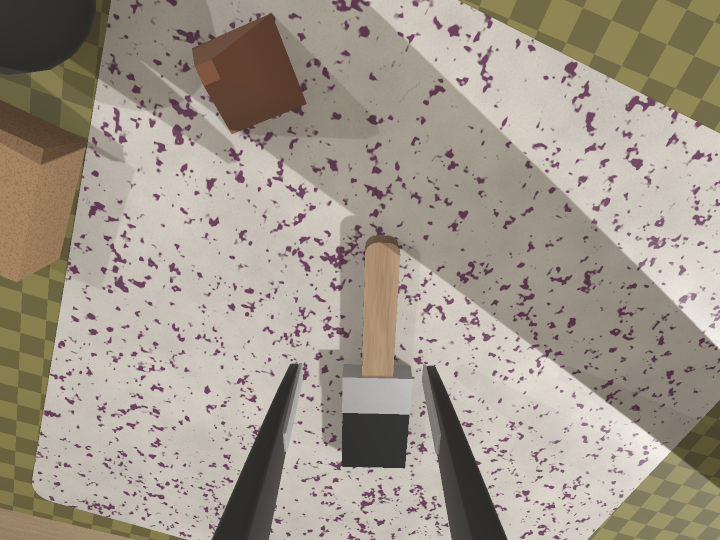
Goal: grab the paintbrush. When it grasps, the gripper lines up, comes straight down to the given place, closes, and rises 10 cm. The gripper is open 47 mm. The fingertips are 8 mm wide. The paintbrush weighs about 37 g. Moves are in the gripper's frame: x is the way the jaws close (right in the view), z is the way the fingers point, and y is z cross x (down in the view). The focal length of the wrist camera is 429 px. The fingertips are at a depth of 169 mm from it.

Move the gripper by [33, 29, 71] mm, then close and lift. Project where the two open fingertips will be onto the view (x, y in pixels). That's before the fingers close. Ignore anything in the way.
[380, 337] and [462, 339]

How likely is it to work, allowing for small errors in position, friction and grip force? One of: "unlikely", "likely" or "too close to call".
unlikely

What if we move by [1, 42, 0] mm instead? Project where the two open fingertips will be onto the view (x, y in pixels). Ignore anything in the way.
[308, 450] and [417, 452]

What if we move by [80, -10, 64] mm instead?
[473, 282] and [563, 283]

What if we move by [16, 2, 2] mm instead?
[342, 372] and [461, 374]

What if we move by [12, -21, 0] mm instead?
[330, 325] and [457, 327]
